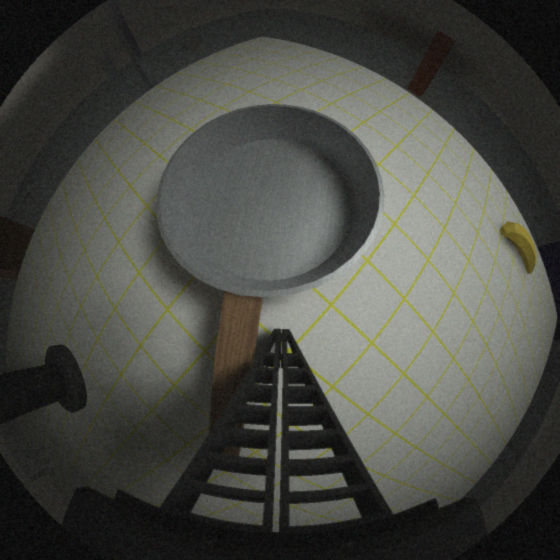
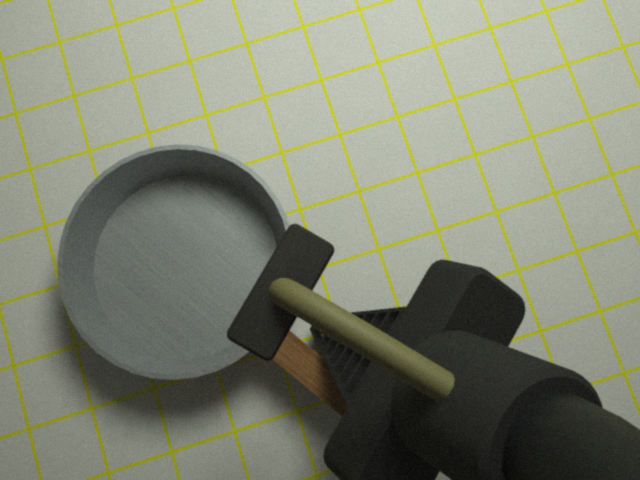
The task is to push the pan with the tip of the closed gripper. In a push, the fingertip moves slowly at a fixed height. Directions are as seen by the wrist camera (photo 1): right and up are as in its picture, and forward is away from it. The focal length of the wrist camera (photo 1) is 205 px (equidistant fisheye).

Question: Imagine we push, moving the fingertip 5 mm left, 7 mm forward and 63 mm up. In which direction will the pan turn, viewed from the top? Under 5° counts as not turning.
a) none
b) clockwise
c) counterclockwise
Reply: a
